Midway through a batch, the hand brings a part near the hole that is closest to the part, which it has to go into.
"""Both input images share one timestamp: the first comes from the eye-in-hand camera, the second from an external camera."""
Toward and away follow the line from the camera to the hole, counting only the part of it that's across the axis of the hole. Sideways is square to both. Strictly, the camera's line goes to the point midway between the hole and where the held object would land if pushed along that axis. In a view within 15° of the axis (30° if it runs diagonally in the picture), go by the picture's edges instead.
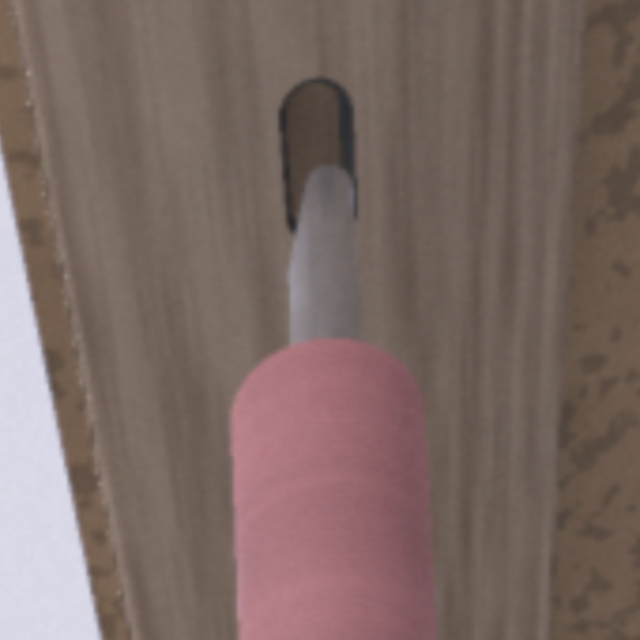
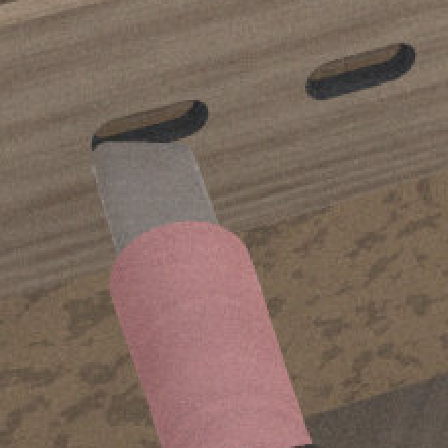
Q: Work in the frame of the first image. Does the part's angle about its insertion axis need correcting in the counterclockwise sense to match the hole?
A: Yes.

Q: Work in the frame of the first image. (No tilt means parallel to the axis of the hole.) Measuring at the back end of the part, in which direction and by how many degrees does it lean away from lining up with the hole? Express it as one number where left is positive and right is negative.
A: +14°

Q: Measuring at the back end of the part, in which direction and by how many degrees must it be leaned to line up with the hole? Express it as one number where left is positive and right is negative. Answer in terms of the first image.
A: -14°

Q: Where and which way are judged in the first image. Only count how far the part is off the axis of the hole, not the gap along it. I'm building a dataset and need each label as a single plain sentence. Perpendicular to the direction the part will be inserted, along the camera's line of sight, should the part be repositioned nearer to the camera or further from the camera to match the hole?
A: It should be repositioned nearer to the camera.

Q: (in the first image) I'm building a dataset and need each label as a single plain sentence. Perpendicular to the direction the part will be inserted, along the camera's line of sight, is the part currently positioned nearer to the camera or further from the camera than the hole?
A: It is positioned further from the camera.

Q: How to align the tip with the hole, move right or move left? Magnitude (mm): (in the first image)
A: 2 mm right

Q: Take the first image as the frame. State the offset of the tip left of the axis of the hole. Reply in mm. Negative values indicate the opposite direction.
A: 2

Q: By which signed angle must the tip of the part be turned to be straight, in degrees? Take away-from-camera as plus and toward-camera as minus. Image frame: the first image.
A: +4°

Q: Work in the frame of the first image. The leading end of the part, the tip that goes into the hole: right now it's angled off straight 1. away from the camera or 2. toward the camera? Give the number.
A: 2

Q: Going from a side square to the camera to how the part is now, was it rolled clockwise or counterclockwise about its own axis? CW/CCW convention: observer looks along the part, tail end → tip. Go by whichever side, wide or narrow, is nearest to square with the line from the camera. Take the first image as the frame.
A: Clockwise

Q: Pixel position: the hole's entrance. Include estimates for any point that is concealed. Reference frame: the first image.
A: [319, 166]

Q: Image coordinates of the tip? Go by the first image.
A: [319, 226]

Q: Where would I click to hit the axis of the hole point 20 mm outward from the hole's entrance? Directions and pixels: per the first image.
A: [397, 319]

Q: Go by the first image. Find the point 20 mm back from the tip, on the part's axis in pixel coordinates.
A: [329, 442]

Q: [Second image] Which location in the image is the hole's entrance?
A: [150, 128]

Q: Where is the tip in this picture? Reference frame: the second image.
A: [141, 155]

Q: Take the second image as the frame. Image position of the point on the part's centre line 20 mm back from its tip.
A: [185, 289]

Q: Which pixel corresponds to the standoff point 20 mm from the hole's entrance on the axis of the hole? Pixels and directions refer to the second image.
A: [230, 284]

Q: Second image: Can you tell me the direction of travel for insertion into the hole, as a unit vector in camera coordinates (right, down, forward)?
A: [-0.39, -0.60, 0.70]

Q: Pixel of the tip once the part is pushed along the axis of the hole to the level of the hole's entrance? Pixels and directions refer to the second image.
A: [127, 127]

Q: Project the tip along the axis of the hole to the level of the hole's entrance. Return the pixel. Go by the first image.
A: [307, 200]

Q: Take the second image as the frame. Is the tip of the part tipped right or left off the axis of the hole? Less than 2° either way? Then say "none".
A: Right

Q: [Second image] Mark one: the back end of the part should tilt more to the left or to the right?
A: right

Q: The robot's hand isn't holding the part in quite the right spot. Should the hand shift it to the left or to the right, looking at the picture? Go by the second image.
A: It should shift it to the right.

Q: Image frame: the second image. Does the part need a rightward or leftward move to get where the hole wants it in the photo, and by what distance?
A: Rightward, 2 mm
